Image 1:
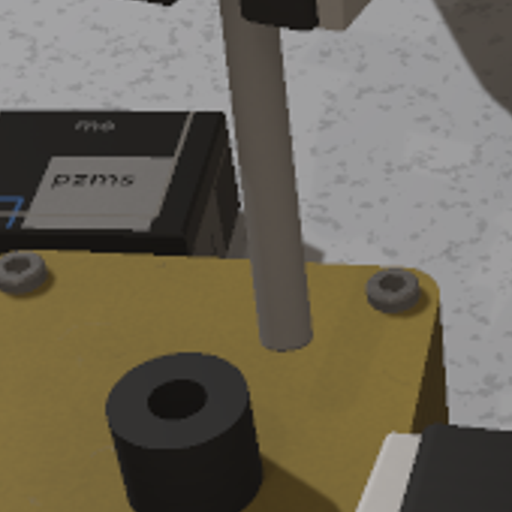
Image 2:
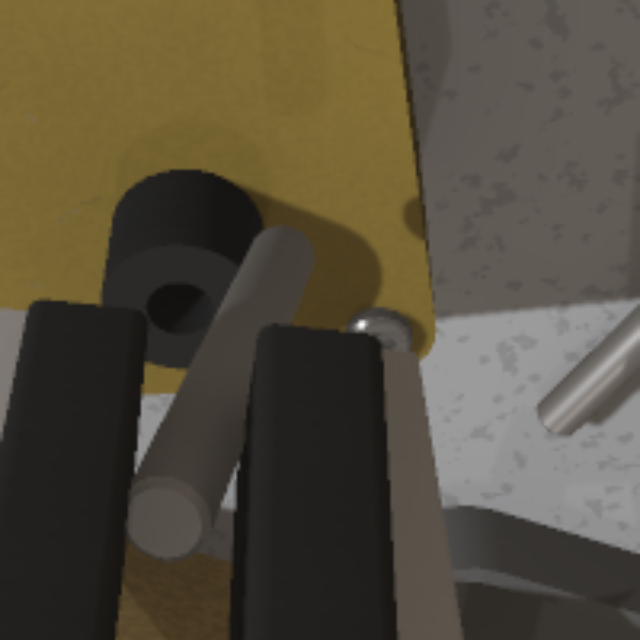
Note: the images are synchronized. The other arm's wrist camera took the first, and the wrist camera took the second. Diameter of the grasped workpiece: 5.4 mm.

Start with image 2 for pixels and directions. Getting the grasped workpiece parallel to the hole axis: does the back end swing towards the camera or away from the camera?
Away
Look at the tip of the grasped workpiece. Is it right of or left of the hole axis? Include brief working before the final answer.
Tip at (283, 254), hole at (179, 309)
Gap along the axis ≈ 2.4 mm
Pushed straight in, it lands at (283, 237)
Its miss has a component of 99.1 px right
Scale that way ≈ 11.43 px/mm
Offset = 99.1 / 11.43 = 8.7 mm
Answer: Right
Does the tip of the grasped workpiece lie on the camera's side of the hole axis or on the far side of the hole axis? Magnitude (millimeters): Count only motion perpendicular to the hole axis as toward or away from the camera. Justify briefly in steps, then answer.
Image 2: tip at (283, 254), hole at (179, 309)
Image 1: tip at (287, 344), hole at (177, 399)
Let g be the gap along the axis, d the offset away from image 2's camera, and s the offset to the right in image 2
s ≈ 8.7 mm
In image 2 it looks -5.5 mm out along the axis: 0.64 g + 0.77 d - 0.03 s = -5.5
In image 1 it looks 3.2 mm out along the axis: 0.75 g - 0.55 d - 0.38 s = 3.2
Solving: g = 2.3 mm, d = -8.7 mm
Answer: 8.7 mm to the camera's side
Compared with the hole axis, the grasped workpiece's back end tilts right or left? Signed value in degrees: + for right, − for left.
-8
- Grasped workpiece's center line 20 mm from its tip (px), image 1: (265, 154)
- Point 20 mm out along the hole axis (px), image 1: (143, 243)
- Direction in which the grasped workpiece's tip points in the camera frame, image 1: [0.06, 0.93, 0.37]
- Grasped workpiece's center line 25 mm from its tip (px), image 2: (236, 359)
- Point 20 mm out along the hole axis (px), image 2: (165, 465)
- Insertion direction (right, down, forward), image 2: [0.14, -0.61, 0.78]
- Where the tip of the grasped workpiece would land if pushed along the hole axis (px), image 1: (289, 361)
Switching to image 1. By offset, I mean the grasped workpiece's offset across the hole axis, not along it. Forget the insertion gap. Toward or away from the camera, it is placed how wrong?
Too far away from the camera
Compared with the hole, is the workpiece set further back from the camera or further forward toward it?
Further back
